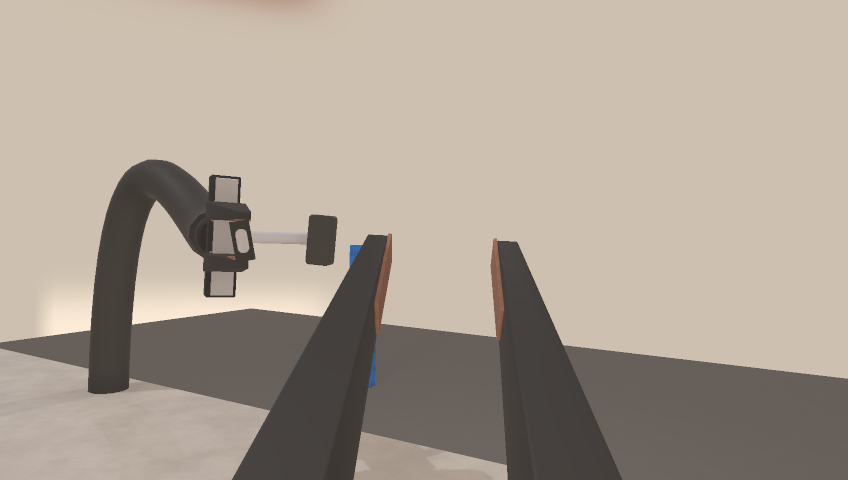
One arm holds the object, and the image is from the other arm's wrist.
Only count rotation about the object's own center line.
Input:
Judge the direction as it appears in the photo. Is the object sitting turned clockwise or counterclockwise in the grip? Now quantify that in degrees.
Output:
12 degrees counterclockwise
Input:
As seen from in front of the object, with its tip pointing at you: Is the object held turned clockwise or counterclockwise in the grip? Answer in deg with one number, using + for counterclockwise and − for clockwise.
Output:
+12
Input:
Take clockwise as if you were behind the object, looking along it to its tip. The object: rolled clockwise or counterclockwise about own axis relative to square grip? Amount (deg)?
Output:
12 degrees clockwise
